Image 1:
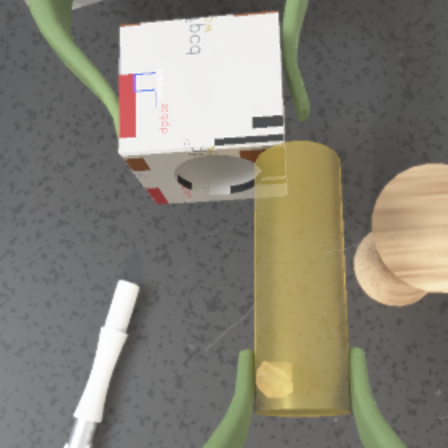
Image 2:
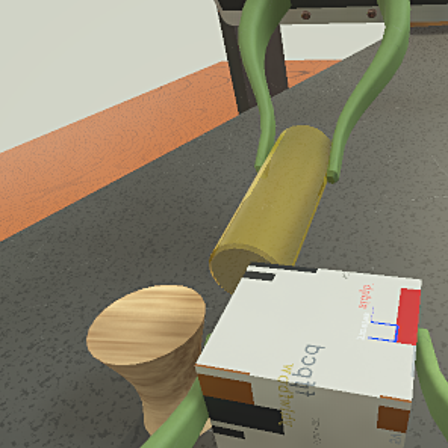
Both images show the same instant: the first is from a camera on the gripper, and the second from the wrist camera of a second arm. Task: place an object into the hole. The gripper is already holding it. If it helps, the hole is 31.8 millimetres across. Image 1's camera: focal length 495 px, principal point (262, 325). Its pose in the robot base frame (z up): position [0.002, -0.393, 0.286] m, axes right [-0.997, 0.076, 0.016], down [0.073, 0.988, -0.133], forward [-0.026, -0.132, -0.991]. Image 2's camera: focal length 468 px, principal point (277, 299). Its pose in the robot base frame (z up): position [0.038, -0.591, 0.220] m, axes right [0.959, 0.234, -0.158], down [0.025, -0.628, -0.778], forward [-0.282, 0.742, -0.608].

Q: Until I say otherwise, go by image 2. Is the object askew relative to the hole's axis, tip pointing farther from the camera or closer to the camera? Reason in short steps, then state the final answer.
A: Tip at (246, 276)
50 mm back along its center line: (285, 194)
If it were straight, that would be at (283, 205)
The difference has a component of 11.6 px closer to the camera
At about 2.05 px/mm, that's 11.6 / 2.05 = 5.7 mm
Its rear end leans asin(5.7 / 50) = 7° that way, so its tip points farther from the camera
Answer: farther
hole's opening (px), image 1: (218, 176)
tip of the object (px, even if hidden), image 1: (297, 164)
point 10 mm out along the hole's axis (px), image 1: (219, 202)
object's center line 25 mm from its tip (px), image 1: (298, 232)
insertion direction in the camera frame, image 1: [-0.03, -0.99, 0.15]
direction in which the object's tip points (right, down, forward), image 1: [0.00, -0.97, 0.26]
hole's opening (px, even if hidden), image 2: (324, 315)
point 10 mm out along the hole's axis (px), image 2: (330, 296)
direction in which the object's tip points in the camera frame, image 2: [-0.29, 0.72, -0.64]
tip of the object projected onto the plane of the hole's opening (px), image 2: (243, 281)
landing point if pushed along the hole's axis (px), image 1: (296, 156)
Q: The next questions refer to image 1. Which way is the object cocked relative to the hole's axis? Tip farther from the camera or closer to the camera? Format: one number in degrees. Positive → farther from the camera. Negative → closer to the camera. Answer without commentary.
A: 6
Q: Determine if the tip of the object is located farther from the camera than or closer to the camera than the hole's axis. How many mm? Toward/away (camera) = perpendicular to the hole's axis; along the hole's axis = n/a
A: 12.7 mm closer
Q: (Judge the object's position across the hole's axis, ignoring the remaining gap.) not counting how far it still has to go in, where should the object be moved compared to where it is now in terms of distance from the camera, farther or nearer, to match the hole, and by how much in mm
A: farther, 12.7 mm
